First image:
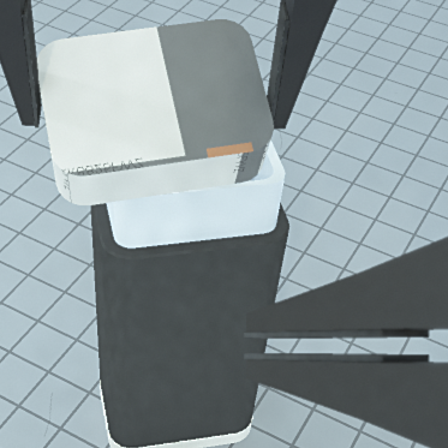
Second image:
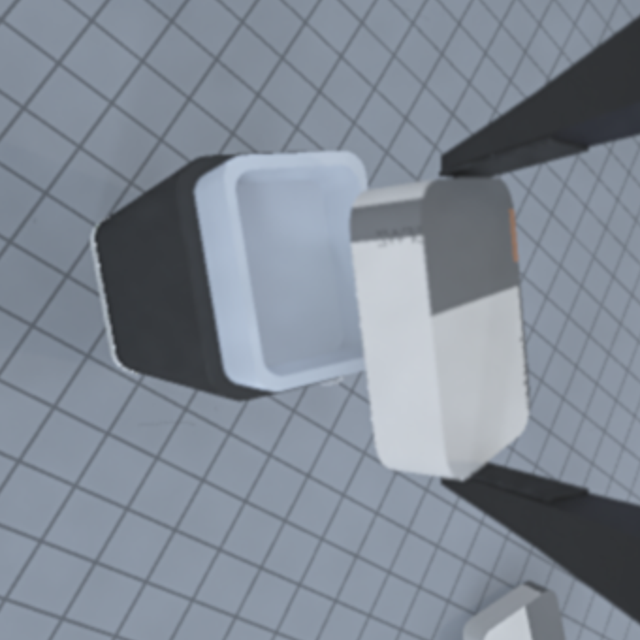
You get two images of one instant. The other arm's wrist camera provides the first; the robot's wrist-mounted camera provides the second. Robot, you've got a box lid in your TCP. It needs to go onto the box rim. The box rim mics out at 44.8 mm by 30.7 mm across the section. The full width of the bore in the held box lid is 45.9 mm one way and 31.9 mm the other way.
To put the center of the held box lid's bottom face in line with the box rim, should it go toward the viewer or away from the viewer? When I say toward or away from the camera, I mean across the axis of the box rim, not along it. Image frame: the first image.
Away

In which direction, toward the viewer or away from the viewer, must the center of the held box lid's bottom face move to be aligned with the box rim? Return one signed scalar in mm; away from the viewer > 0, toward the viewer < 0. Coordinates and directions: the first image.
13.5

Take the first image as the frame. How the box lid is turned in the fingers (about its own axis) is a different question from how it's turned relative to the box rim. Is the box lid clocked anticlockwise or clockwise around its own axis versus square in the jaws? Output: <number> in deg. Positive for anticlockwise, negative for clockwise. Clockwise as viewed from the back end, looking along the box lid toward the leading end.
10

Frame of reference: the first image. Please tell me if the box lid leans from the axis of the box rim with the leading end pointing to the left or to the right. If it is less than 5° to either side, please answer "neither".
neither

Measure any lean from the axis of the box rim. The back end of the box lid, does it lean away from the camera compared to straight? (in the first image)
No

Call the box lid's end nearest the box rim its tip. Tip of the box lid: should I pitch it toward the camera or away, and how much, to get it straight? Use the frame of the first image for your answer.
Toward, 22°

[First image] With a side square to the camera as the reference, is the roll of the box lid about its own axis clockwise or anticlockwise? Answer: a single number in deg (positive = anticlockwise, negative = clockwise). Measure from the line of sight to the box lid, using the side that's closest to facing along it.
13

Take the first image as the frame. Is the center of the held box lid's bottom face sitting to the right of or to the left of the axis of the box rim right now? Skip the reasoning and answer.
Left

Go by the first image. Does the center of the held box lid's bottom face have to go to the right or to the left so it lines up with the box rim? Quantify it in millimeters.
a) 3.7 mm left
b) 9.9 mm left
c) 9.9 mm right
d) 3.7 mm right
c
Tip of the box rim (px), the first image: (191, 152)
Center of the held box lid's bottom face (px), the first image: (152, 129)
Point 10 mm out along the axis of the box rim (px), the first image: (193, 120)
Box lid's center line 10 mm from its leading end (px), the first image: (153, 104)
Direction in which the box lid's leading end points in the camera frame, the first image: [-0.05, 0.30, 0.95]
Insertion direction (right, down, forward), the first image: [-0.03, 0.64, 0.77]
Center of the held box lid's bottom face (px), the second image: (416, 321)
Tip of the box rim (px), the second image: (313, 267)
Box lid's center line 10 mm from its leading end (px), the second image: (464, 320)
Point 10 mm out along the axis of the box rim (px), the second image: (338, 264)
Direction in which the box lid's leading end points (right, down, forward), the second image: [-0.81, 0.01, 0.58]
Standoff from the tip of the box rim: 16.5 mm
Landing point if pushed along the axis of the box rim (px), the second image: (369, 321)
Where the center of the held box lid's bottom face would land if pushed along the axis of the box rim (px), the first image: (151, 184)

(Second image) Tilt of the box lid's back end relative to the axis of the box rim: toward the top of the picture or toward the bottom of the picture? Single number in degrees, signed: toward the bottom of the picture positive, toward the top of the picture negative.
1

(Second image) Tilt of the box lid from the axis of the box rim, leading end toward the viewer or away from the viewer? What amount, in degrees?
Toward, 22°

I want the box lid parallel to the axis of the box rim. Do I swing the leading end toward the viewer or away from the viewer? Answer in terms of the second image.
Away
